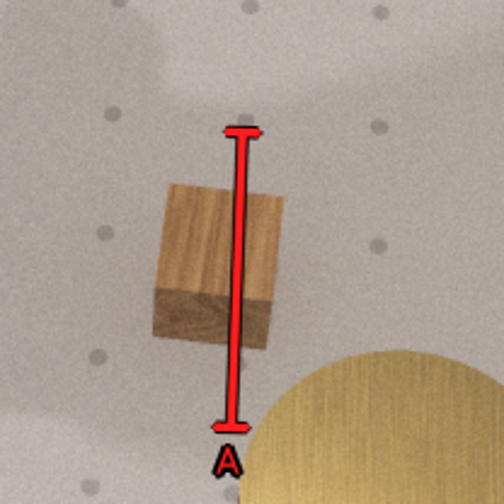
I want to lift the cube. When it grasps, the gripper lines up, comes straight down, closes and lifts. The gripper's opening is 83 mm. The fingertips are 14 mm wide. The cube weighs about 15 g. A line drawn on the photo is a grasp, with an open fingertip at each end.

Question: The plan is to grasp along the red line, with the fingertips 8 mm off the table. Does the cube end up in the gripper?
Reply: Yes
